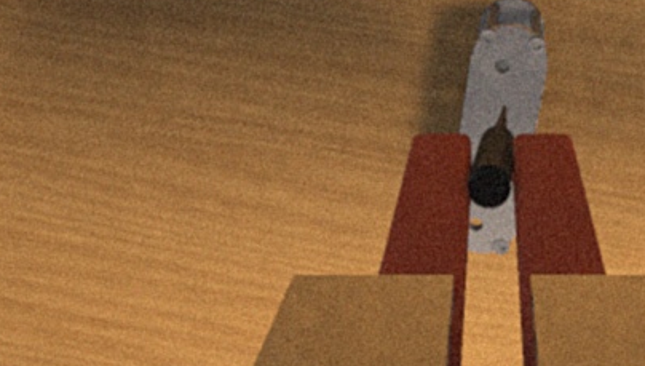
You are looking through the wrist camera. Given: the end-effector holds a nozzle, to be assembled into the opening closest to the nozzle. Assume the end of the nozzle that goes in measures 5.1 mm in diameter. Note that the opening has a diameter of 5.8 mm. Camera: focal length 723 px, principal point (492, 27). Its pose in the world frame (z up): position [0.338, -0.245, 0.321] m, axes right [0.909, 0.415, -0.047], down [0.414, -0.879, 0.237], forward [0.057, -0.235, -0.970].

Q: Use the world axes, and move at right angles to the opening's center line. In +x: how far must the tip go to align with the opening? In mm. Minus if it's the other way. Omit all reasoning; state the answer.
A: -2.4

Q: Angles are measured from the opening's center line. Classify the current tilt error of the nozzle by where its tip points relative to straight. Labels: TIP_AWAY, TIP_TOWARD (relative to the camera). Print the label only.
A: TIP_AWAY

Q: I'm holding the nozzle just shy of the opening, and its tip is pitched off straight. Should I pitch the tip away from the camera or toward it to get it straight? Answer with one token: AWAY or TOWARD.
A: TOWARD

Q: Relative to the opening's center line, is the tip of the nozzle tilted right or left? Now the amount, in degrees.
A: Right, 1°

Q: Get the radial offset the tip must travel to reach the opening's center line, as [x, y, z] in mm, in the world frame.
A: [-2.4, -0.5, 0.0]

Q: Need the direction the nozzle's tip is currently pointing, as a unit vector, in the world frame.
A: [0.08, -0.16, -0.98]

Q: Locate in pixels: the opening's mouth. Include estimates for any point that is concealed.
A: (502, 66)

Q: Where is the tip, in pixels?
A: (504, 106)

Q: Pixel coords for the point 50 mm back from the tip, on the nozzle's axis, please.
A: (498, 141)

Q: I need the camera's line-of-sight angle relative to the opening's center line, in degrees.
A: 17°

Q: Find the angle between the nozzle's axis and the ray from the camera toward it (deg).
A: 10°

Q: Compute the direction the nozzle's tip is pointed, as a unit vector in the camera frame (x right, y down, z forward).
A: [0.05, -0.06, 1.00]

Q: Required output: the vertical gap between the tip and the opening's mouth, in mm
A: 43.6 mm

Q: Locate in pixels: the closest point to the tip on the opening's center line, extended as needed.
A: (497, 105)

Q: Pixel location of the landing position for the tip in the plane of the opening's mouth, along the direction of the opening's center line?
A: (508, 67)

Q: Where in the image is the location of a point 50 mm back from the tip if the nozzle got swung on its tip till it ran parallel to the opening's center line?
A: (498, 174)
